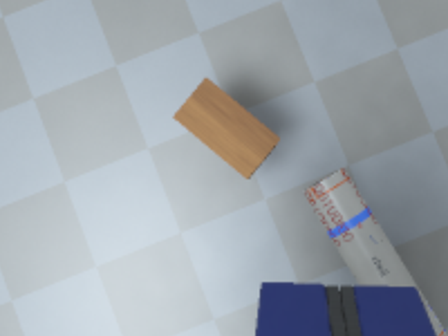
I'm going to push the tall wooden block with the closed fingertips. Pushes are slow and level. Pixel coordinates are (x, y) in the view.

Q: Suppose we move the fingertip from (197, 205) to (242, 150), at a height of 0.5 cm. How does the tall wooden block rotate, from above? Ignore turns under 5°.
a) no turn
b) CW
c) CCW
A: c
